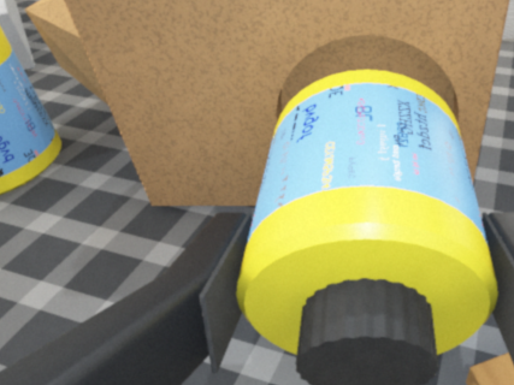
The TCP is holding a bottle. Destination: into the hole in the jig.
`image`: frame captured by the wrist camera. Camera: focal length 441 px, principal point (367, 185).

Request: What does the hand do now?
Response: Swing the bottle's back end 4° closer to the camera, pivoting on its leading end. Shift the bottle 2.4 mm closer to the camera. Then slide it straight in.

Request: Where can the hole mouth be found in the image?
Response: (367, 124)

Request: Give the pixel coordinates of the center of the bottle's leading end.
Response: (367, 148)

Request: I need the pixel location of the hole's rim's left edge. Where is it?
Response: (277, 124)

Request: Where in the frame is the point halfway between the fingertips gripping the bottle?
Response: (367, 243)

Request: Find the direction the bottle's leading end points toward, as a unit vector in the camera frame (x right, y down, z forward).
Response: [0.00, -0.70, 0.71]

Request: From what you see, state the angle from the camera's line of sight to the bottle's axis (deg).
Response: 40°

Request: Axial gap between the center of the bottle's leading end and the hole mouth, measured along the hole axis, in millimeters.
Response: 10.2 mm

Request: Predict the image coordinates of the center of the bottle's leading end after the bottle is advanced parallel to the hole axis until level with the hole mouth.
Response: (367, 130)

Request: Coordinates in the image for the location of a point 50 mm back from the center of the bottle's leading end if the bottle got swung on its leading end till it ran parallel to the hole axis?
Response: (367, 279)
